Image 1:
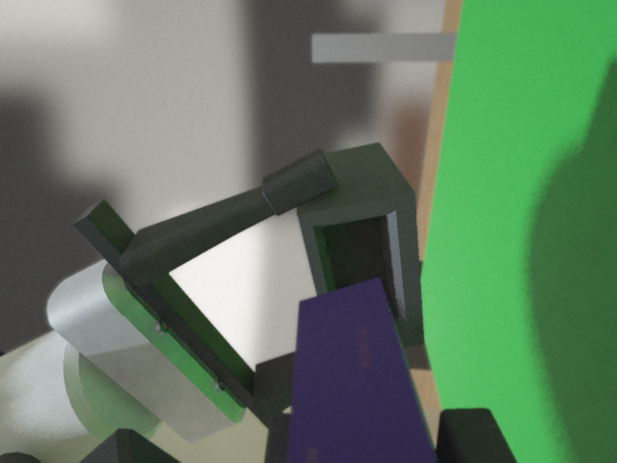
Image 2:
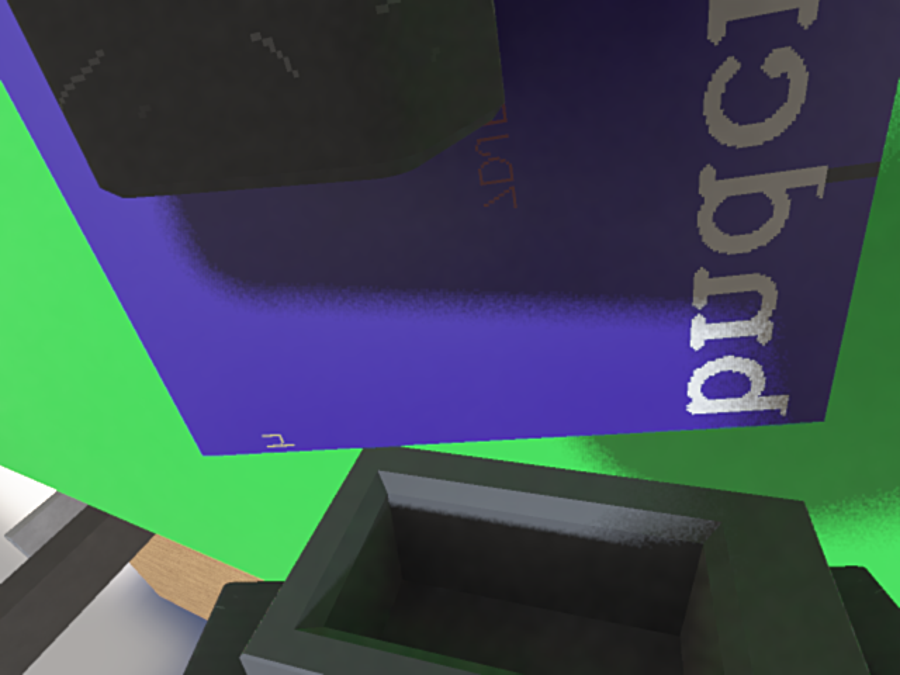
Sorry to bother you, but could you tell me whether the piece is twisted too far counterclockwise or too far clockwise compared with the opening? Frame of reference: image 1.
Counterclockwise
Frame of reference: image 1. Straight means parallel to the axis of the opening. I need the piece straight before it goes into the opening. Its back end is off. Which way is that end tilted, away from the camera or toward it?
Toward the camera.
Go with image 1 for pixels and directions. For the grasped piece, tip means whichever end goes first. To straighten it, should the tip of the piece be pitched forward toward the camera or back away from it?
The tip should be pitched forward toward the camera.
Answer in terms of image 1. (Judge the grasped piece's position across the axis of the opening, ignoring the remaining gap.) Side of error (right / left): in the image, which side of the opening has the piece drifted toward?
Left
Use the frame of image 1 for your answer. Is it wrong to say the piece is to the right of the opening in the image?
Yes
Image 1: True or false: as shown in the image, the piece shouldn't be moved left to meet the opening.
True
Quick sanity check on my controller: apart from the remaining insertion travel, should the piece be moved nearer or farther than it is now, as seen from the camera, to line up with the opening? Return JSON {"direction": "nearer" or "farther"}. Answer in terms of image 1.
{"direction": "farther"}
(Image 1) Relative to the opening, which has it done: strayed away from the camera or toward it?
toward
